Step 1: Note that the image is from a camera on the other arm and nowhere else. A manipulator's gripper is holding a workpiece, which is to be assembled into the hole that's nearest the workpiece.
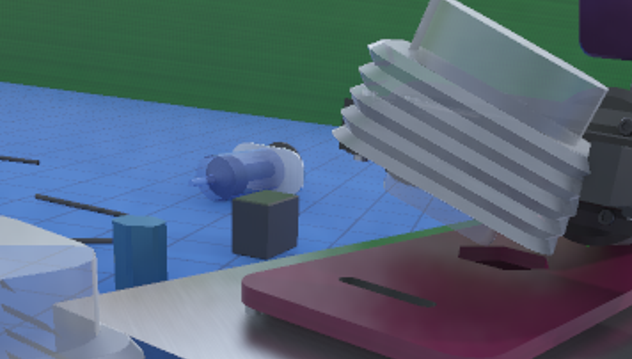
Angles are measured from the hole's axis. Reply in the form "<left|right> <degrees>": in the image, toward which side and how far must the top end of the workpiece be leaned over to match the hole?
left 20
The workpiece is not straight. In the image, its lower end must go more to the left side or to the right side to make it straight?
right
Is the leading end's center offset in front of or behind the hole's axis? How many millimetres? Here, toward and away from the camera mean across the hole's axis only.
in front, 7 mm
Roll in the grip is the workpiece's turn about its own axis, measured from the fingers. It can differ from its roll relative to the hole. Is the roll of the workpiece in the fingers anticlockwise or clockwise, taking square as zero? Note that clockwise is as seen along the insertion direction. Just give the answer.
anticlockwise
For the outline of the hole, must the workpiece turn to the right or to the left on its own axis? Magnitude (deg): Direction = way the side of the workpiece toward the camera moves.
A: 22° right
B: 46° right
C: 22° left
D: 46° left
C
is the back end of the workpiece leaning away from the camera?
no
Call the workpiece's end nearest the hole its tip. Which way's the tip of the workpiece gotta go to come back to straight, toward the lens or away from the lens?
Toward
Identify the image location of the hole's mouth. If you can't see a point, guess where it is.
[386, 291]
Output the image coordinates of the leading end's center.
[436, 216]
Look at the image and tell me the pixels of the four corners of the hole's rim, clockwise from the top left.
[334, 279], [348, 275], [440, 303], [427, 308]
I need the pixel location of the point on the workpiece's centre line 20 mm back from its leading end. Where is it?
[473, 142]
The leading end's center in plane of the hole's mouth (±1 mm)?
no
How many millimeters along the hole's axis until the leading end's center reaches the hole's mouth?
22 mm
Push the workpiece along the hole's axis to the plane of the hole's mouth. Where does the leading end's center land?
[426, 303]
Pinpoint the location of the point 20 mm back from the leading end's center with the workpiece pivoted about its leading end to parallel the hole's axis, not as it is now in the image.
[445, 132]
